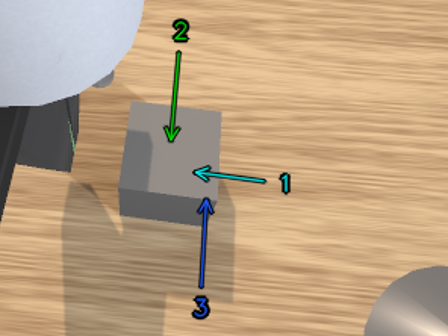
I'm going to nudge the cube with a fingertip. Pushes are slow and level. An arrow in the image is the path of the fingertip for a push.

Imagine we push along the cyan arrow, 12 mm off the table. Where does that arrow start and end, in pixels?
From (264, 181) to (195, 172)

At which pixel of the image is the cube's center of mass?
(168, 165)

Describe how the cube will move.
It slides along with almost no turn.
